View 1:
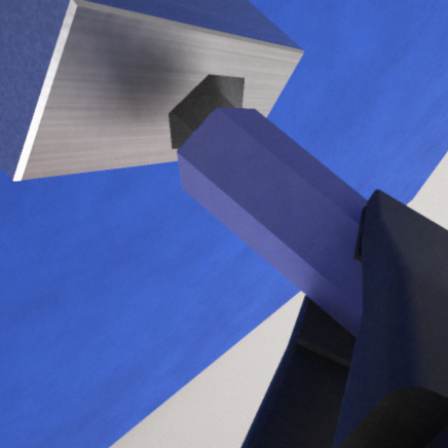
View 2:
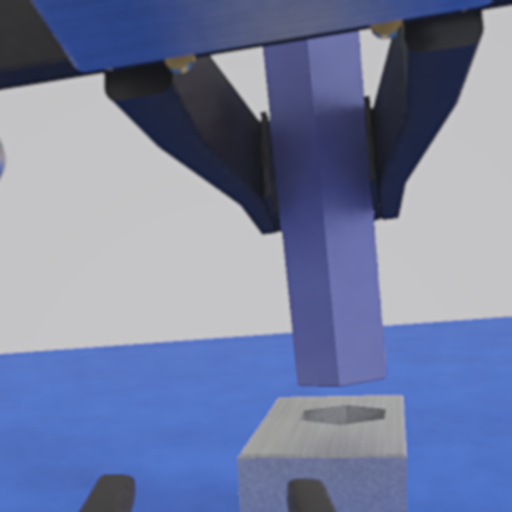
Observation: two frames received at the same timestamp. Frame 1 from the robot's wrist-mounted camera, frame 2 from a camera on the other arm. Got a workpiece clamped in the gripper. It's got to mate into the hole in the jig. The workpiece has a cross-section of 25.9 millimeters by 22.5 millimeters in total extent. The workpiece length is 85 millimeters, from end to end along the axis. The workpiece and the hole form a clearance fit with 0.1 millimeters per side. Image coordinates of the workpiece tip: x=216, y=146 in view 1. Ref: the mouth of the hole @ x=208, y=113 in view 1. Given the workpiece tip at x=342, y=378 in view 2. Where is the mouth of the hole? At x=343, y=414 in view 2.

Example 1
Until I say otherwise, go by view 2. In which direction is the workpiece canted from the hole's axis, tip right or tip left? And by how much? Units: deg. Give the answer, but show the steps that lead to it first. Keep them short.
Tip at x=342, y=378
50 mm back along its center line: x=324, y=180
If it were straight, that would be at x=337, y=178
The difference has a component of 12.8 px left
At about 4.08 px/mm, that's 12.8 / 4.08 = 3.1 mm
Its rear end leans asin(3.1 / 50) = 4° that way, so its tip points right
Final answer: 4° right

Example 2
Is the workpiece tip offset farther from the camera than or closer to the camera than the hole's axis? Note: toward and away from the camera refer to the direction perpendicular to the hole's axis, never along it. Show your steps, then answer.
View 2: tip at x=342, y=378, hole at x=343, y=414
View 1: tip at x=216, y=146, hole at x=208, y=113
Let g be the gap along the axis, d the offset away from view 2's camera, and s the offset to the right in view 2
s ≈ 0.2 mm
In view 2 it looks 9.3 mm out along the axis: 0.98 g + 0.21 d = 9.3
In view 1 it looks 4.5 mm across the axis (down is positive): -0.54 d + 0.84 s = 4.5
Solving: g = 11.2 mm, d = -8.0 mm
Final answer: Closer
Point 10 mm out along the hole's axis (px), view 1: x=236, y=138
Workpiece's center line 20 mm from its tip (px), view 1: x=277, y=197
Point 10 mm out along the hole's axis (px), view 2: x=342, y=378
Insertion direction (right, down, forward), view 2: [0.05, 0.97, 0.23]
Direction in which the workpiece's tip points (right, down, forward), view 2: [0.12, 0.97, 0.22]
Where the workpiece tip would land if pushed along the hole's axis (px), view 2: x=344, y=420
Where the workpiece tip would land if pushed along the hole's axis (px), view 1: x=184, y=115

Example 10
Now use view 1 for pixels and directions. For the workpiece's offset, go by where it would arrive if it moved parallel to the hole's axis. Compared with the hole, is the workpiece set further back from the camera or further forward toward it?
Further forward
